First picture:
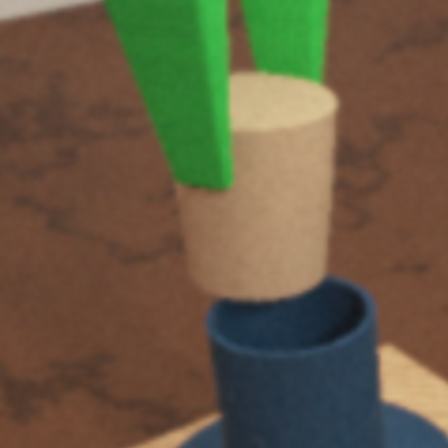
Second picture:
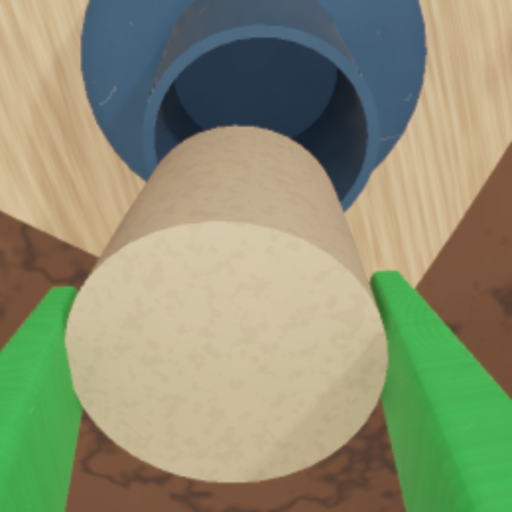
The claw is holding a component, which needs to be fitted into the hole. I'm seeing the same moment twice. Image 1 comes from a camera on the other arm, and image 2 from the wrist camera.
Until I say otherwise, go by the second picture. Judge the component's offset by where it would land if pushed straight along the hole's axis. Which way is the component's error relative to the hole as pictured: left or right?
Left

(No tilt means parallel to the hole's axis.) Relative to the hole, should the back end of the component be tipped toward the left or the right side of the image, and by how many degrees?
Toward the right side, 3 degrees

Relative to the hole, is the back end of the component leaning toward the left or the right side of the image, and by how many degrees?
Toward the left side, 3 degrees

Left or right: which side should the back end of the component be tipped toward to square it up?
Right

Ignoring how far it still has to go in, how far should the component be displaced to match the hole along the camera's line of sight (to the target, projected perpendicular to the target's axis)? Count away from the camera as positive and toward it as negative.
-9.5 mm

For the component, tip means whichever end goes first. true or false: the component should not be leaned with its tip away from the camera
true
